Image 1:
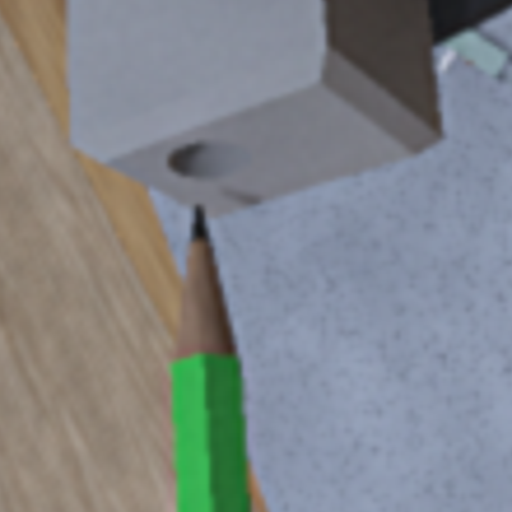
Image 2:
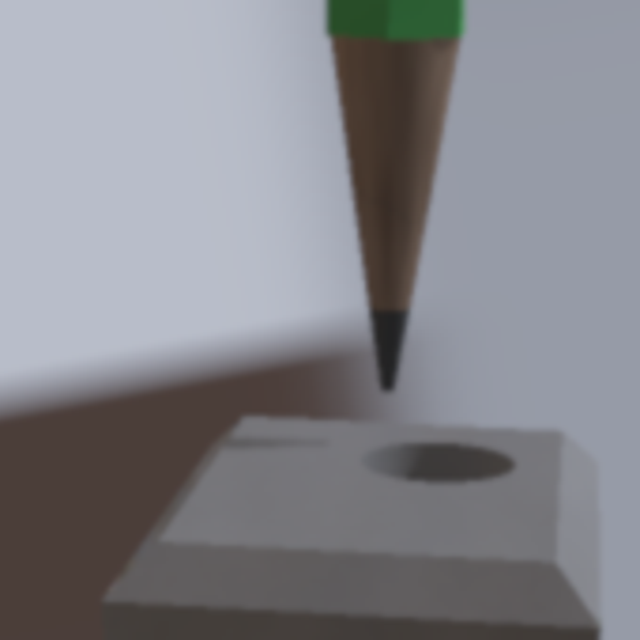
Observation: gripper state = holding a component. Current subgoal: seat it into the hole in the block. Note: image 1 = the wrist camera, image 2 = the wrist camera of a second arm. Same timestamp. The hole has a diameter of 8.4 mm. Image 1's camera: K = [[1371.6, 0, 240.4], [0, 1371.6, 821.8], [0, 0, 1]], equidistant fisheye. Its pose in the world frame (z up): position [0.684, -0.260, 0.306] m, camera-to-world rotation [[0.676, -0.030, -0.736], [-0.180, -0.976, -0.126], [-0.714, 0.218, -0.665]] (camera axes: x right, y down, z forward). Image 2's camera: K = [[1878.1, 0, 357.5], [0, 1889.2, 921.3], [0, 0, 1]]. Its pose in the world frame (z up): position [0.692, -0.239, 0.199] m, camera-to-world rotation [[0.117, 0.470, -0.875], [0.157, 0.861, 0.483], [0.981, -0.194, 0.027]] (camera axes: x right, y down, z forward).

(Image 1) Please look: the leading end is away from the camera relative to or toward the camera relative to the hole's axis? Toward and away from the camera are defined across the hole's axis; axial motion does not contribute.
Away
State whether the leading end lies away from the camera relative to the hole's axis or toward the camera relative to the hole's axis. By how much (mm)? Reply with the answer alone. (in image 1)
Away, 4.8 mm
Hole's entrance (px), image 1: (208, 160)
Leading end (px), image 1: (198, 206)
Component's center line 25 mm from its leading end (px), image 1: (210, 435)
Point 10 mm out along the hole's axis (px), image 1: (213, 249)
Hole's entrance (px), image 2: (437, 461)
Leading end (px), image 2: (387, 390)
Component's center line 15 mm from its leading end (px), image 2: (394, 94)
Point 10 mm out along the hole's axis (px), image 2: (445, 268)
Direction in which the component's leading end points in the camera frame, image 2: [-0.02, 0.88, 0.47]
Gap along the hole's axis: 2.9 mm
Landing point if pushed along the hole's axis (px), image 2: (386, 442)
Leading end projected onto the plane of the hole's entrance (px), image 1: (197, 181)
